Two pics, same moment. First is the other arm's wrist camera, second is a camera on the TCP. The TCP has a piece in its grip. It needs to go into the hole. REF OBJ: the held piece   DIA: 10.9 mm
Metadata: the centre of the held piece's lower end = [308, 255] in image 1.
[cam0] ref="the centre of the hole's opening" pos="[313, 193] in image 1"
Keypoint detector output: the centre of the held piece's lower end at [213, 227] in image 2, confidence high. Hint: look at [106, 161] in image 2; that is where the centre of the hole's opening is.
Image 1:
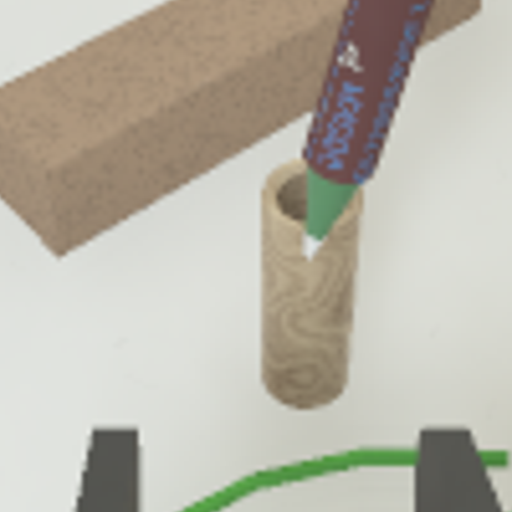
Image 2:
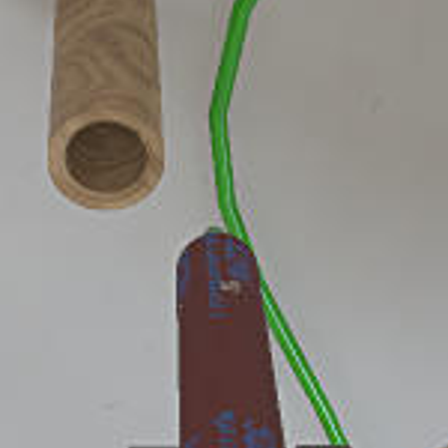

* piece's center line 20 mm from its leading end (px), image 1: [341, 152]
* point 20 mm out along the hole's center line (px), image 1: [317, 101]
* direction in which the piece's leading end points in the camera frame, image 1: [-0.21, 0.71, 0.67]
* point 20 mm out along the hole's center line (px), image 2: [106, 238]
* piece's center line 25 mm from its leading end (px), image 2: [218, 288]
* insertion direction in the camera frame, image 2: [-0.05, -0.57, 0.82]
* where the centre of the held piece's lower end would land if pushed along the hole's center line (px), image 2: [211, 211]
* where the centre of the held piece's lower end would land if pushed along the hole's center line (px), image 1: [308, 273]
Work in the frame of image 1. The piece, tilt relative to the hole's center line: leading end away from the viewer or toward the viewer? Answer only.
toward
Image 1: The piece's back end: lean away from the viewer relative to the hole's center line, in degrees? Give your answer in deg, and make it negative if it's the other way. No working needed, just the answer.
8
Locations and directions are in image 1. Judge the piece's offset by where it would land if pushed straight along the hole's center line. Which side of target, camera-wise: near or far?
Near.
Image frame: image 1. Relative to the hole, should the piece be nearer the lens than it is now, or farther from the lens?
Farther
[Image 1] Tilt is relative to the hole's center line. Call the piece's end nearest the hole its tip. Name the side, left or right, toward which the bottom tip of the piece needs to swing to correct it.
right
